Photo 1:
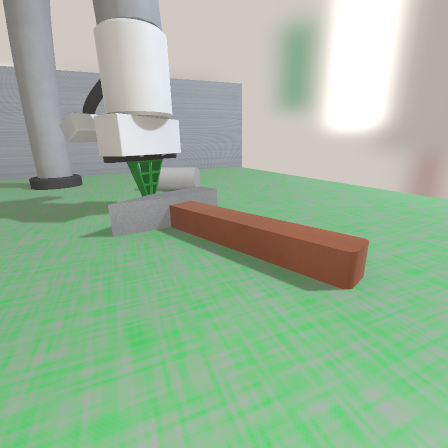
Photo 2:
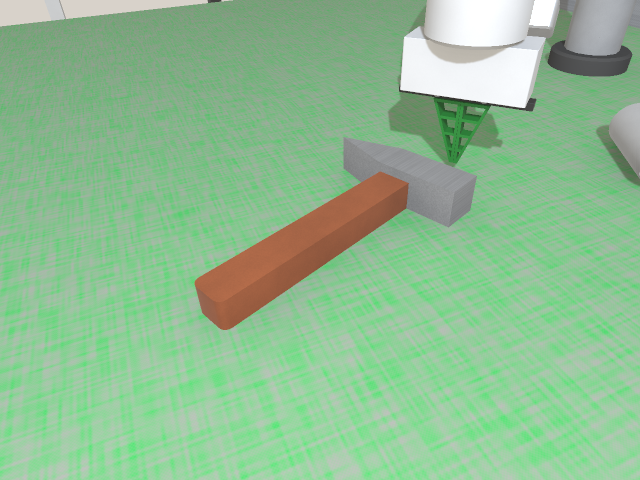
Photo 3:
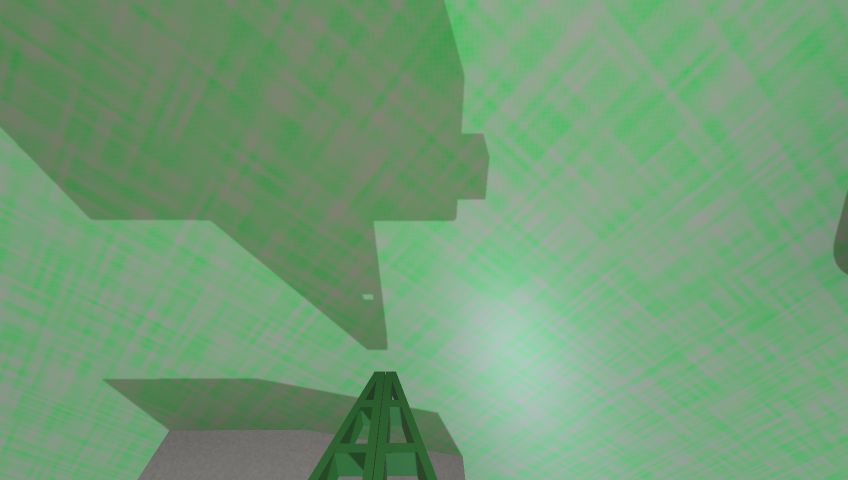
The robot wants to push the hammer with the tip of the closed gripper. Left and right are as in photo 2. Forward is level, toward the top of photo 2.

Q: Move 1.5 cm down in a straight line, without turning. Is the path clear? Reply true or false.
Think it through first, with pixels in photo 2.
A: Path of the gripper's tip: [453, 161] to [451, 177]
Height above the table: 0.8 cm to -0.8 cm
After 0.8 cm, a finger hits the table at [457, 168].
Answer: false
